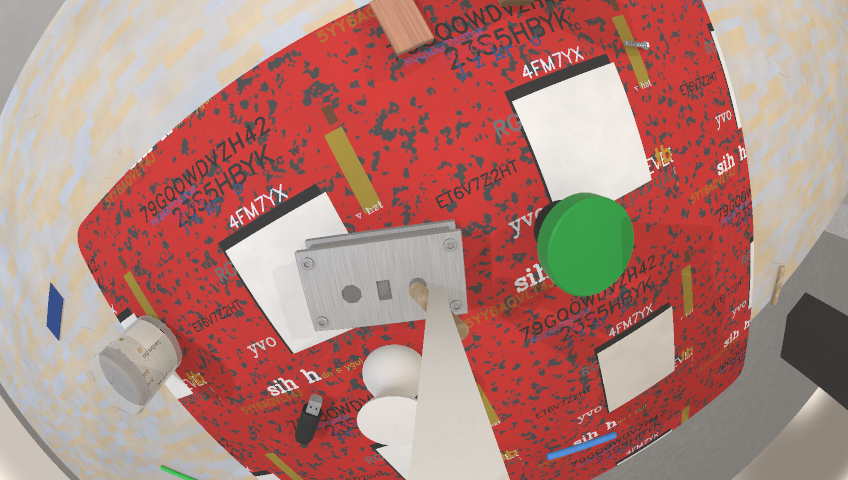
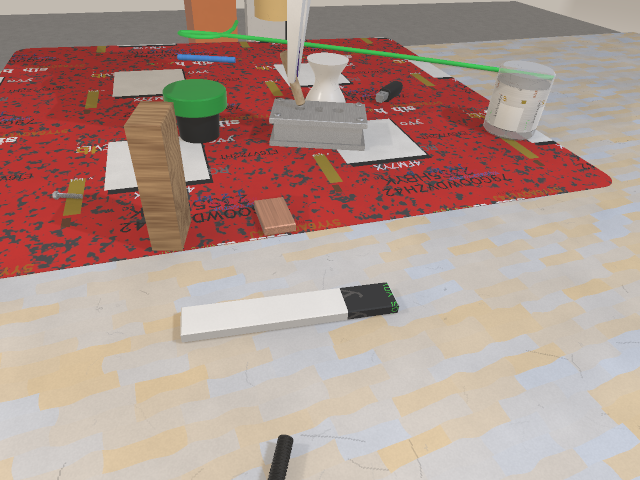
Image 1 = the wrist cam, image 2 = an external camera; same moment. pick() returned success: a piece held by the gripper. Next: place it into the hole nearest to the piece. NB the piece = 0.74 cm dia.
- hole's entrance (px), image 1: [417, 285]
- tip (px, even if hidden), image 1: [415, 288]
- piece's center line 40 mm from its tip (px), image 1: [459, 332]
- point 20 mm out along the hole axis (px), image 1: [420, 306]
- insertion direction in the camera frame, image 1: [-0.07, -0.28, 0.96]
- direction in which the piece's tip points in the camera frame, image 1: [-0.41, -0.26, 0.87]
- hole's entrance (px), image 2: [299, 108]
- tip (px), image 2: [301, 104]
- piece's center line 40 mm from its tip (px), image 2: [284, 53]
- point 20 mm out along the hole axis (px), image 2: [300, 83]
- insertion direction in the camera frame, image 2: [-0.05, 0.78, 0.62]
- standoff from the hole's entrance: 3 mm
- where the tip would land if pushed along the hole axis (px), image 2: [301, 108]
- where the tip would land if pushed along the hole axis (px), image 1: [415, 285]
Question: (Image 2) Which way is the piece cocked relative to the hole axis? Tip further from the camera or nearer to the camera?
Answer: nearer
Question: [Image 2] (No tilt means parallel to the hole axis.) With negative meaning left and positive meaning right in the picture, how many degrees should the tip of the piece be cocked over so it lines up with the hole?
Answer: -20°
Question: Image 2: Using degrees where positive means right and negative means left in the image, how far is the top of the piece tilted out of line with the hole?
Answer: -20°
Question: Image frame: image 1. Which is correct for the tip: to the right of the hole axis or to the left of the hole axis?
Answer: left
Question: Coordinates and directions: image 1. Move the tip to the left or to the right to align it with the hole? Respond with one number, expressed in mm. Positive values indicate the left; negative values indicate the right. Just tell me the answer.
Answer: -1
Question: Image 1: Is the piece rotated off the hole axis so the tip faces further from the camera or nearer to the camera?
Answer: nearer
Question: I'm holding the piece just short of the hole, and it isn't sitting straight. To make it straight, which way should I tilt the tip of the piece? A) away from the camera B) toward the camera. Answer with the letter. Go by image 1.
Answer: A
